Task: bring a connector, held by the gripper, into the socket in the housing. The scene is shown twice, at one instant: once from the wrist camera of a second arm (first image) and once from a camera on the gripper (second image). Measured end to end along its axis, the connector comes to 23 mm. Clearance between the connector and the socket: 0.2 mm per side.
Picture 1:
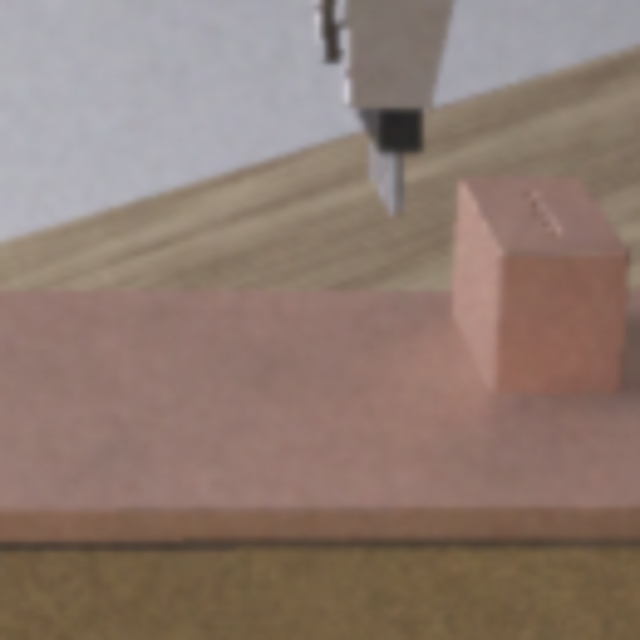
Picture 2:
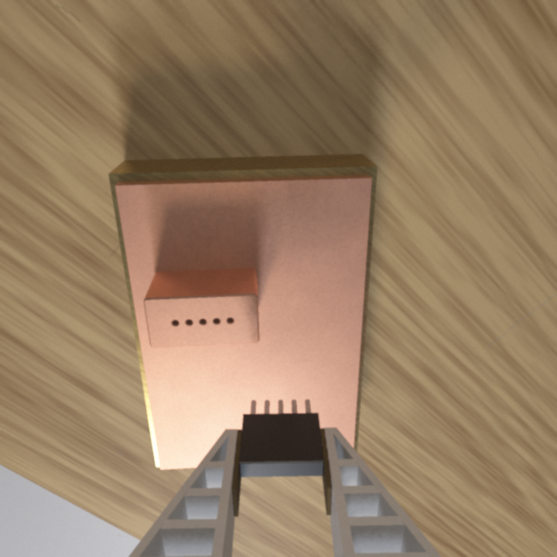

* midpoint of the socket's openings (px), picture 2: (202, 321)
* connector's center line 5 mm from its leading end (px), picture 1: (387, 151)
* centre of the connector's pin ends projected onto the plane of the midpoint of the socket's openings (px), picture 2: (278, 383)
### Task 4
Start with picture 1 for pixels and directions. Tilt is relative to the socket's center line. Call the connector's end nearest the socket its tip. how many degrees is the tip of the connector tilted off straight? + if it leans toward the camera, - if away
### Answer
+3°
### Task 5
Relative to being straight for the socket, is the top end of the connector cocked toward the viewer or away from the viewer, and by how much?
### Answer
Away from the viewer, 3°
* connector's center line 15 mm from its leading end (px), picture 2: (281, 444)
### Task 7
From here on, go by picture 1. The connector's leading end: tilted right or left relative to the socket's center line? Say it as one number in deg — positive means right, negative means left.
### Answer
1
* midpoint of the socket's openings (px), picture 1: (541, 212)
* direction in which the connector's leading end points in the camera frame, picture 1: [0.01, 0.97, 0.26]
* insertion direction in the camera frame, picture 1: [0.00, 0.95, 0.31]
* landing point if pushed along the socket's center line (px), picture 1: (383, 266)
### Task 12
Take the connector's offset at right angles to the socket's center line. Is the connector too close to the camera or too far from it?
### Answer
Too close
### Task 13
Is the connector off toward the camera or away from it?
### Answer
toward
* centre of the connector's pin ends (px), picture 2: (280, 401)
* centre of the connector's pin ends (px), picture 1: (386, 197)
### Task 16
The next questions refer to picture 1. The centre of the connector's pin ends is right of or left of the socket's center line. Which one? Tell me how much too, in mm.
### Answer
17 mm left
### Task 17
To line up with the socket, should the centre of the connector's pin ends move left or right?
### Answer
right
